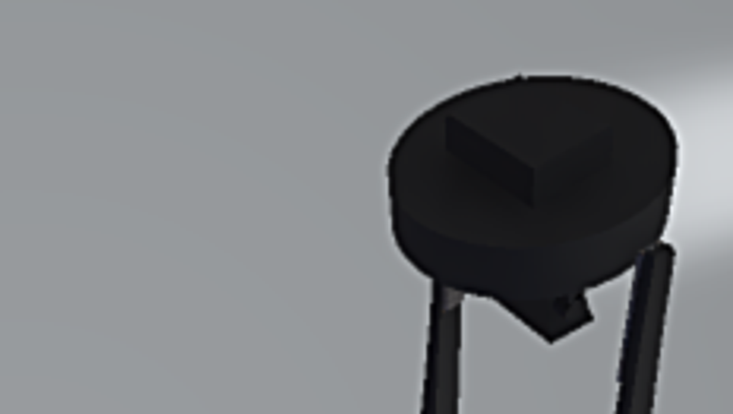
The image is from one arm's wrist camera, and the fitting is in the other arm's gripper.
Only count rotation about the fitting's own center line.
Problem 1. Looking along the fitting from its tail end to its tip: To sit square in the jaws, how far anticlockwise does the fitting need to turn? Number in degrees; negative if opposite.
-12

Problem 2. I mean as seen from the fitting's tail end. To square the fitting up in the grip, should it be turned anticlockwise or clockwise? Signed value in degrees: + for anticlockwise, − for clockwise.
-12
